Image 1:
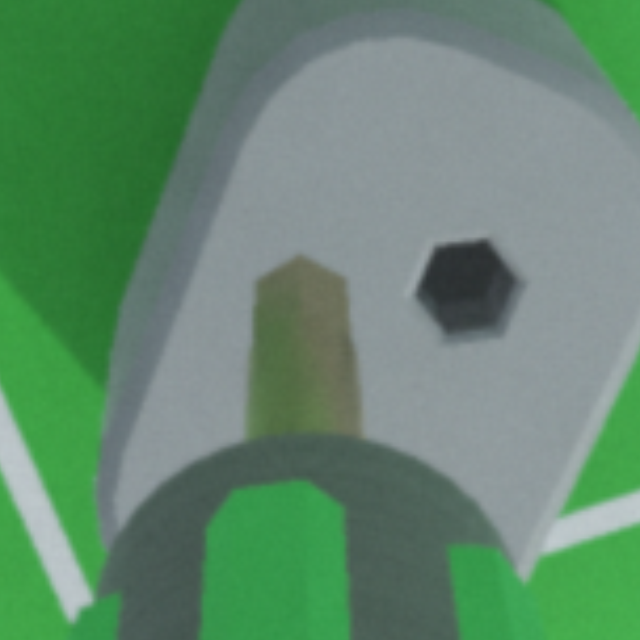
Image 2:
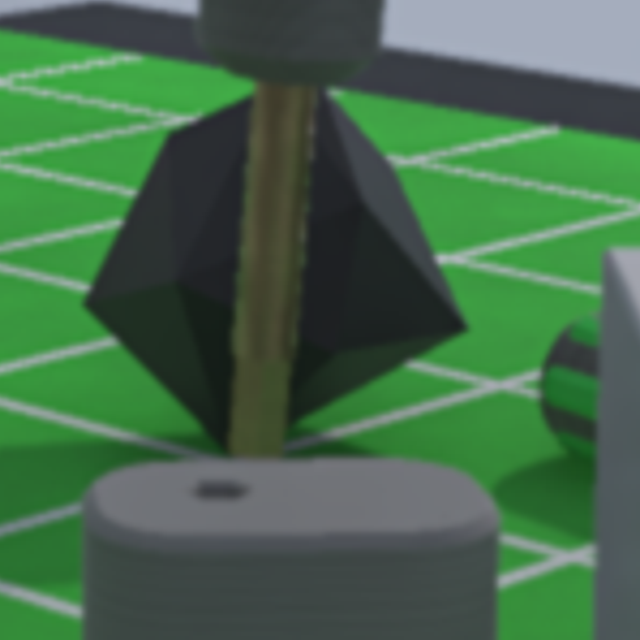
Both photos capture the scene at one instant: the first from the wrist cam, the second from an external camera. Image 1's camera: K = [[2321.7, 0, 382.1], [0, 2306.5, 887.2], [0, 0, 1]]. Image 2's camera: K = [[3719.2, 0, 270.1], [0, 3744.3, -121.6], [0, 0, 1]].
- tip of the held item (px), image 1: (301, 303)
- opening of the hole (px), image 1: (466, 289)
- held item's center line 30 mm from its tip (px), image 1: (306, 528)
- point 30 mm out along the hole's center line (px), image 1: (523, 462)
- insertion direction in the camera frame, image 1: [-0.06, -0.50, 0.86]
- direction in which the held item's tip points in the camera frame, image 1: [-0.04, -0.55, 0.83]
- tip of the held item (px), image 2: (255, 454)
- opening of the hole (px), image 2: (217, 489)
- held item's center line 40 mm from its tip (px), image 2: (288, 48)
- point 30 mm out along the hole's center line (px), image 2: (221, 194)
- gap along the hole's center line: 6.3 mm
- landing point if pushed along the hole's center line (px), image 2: (254, 516)
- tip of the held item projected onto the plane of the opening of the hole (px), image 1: (298, 273)
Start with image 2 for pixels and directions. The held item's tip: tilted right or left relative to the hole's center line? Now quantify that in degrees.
left, 3.8°
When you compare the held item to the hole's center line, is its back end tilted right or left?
right
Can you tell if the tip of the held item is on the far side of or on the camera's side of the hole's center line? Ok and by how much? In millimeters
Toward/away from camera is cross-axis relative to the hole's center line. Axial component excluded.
camera's side, 9.2 mm
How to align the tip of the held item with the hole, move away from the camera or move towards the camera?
away
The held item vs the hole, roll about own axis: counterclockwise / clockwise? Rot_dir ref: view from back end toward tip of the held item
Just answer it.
counterclockwise
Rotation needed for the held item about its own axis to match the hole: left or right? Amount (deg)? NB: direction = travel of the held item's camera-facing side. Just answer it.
left, 23.7°
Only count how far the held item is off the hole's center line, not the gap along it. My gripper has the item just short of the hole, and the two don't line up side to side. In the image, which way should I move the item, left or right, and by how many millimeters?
Left, 3.7 mm
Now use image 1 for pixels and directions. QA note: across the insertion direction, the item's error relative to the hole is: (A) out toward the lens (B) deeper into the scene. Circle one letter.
A
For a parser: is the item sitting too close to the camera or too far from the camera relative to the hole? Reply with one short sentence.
It is too close to the camera.
